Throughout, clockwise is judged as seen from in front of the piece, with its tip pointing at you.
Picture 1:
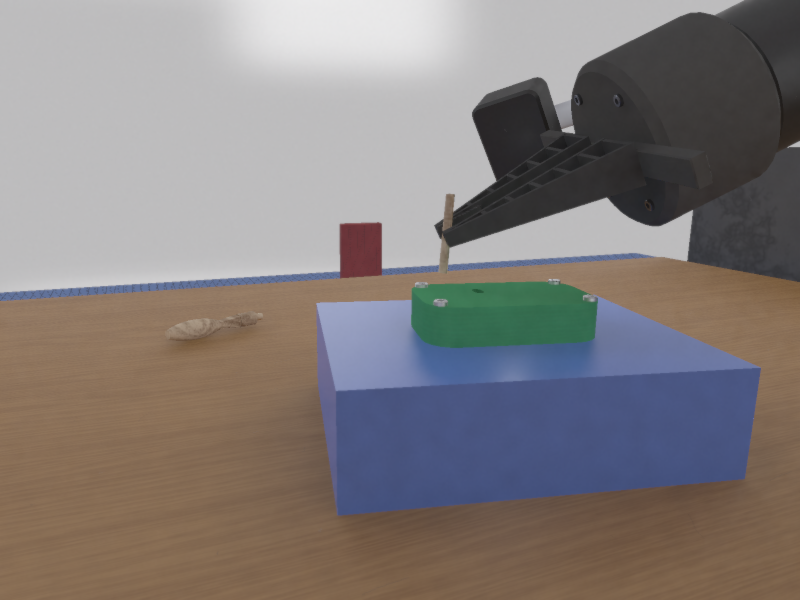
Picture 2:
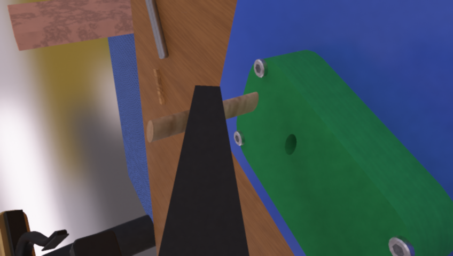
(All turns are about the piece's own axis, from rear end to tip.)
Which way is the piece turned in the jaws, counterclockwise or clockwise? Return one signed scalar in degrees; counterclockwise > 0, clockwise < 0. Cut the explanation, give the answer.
1
